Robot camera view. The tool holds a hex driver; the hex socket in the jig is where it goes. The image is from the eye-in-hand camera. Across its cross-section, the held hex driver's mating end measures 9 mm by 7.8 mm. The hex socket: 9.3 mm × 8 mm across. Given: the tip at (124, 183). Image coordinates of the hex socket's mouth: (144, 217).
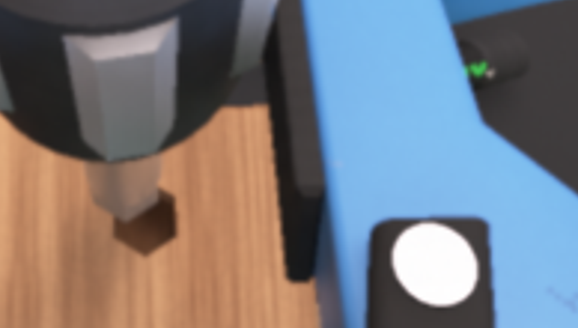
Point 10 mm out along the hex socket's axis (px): (144, 209)
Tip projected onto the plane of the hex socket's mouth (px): (125, 192)
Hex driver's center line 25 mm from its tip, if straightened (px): (121, 155)
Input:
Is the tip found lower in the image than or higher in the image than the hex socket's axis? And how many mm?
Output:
3 mm higher
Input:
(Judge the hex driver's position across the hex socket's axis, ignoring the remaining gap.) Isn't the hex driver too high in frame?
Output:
Yes
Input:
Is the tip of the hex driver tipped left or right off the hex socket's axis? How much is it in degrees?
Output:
0°
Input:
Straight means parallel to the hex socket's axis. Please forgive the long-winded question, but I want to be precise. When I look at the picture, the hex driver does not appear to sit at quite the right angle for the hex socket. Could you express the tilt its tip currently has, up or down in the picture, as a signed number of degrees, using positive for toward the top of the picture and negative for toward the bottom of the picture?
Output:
-5°
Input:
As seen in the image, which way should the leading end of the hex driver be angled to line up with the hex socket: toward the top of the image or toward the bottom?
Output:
top
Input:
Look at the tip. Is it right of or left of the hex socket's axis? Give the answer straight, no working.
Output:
Left
